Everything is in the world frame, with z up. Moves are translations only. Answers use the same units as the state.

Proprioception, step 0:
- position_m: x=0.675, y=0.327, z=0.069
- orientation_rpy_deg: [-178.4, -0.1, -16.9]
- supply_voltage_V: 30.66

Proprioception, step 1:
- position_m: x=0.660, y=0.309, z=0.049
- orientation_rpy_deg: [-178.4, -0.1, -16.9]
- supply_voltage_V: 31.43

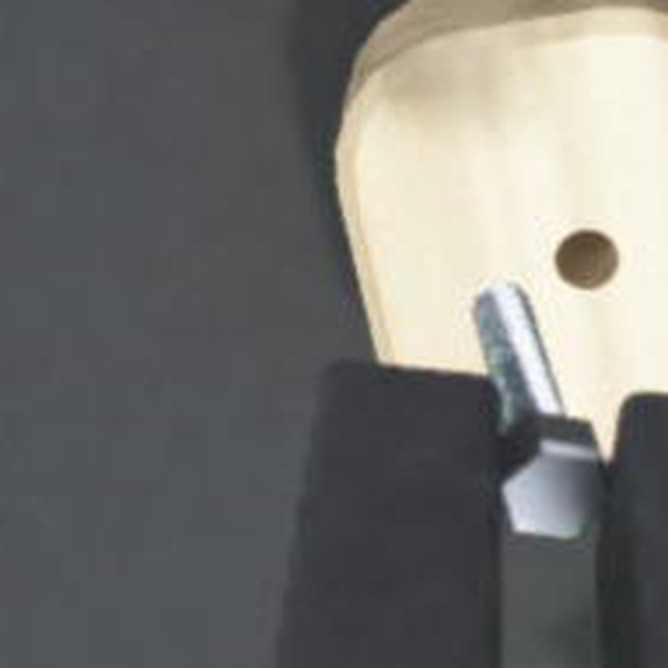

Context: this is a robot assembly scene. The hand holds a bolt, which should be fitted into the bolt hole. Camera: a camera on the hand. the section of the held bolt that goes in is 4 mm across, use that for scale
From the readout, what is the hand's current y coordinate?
0.309
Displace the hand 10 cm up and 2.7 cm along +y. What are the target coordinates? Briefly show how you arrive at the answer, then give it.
Now at x=0.660, y=0.309, z=0.049
Move by x=0.000, y=0.027, z=0.100
x: 0.660 + 0.000 = 0.660
y: 0.309 + 0.027 = 0.336
z: 0.049 + 0.100 = 0.149
Answer: x=0.660, y=0.336, z=0.149
